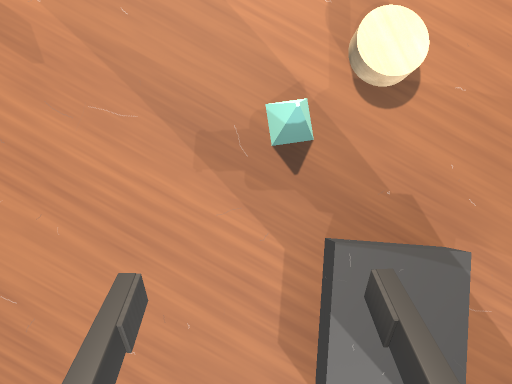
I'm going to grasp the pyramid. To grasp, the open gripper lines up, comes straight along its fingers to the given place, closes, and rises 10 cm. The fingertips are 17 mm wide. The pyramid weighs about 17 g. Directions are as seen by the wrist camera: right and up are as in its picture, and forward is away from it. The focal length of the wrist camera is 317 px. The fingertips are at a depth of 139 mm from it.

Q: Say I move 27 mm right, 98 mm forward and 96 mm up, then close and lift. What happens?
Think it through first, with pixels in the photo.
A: Open fingertips: (227, 118) and (356, 117)
Their height above the table: 18 mm
Way in: clear.
The fingers overlap it by 17 mm from their tips.
Width at the pads: 23 mm
Once gripped, the pads press on it about 20° from head-on.
Weight: about 17 g
Center of mass: (291, 117)
The pads can hold that.
Answer: It's held firmly, and lifts cleanly.
